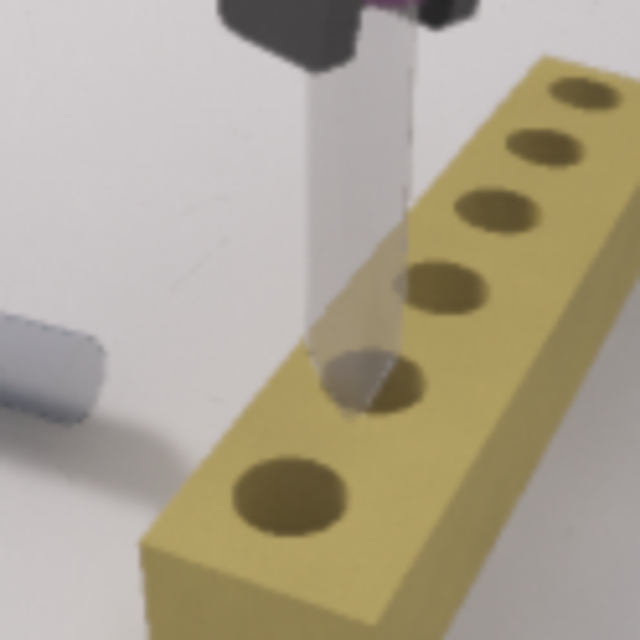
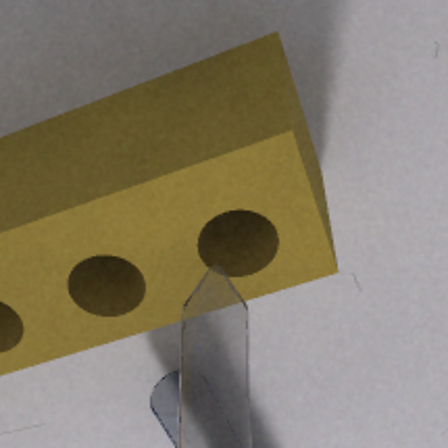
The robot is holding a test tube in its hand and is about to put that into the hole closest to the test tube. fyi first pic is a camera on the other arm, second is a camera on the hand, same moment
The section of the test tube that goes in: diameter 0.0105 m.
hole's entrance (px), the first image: (290, 495)
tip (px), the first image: (351, 413)
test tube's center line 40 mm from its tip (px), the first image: (359, 87)
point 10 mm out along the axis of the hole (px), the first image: (291, 432)
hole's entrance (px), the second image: (238, 244)
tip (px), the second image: (215, 271)
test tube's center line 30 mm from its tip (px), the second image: (214, 414)
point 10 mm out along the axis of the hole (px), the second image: (240, 282)
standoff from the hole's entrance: 13.5 mm
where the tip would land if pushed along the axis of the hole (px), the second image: (212, 220)
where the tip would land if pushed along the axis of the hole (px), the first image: (347, 499)

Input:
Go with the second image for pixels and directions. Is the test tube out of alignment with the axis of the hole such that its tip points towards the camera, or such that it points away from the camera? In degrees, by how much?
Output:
towards, 2.9°

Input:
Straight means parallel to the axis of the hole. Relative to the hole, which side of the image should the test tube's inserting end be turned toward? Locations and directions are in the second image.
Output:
Left

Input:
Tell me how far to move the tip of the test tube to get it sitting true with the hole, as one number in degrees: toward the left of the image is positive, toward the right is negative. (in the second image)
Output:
2.5°

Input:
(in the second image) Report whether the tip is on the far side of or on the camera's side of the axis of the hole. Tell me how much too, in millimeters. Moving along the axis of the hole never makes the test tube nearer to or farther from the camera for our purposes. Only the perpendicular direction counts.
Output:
camera's side, 5.5 mm

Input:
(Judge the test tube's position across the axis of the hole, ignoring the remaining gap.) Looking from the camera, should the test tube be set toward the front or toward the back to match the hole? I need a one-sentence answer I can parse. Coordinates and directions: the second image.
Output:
It should be set toward the back.
